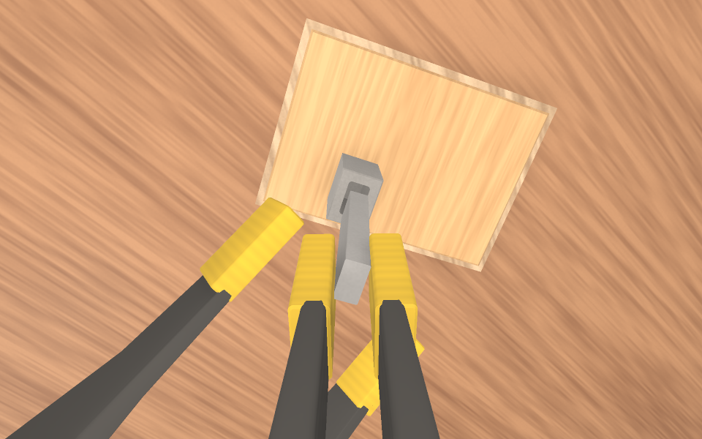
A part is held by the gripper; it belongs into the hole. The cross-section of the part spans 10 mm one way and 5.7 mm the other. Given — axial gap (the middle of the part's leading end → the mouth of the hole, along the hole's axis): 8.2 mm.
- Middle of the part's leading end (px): (354, 208)
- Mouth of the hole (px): (354, 200)
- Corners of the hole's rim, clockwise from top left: (349, 180), (370, 187), (359, 219), (338, 213)
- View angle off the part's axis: 20 degrees
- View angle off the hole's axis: 18 degrees
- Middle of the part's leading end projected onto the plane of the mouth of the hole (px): (353, 199)

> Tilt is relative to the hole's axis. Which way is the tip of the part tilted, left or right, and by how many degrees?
Right, 3 degrees

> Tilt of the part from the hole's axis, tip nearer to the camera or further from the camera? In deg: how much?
Nearer, 2 degrees

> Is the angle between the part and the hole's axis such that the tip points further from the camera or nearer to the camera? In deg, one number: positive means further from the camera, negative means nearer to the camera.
-2

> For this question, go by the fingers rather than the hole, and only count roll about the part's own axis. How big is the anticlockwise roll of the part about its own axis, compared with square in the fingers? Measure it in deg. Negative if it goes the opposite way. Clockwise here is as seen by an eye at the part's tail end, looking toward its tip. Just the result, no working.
-18
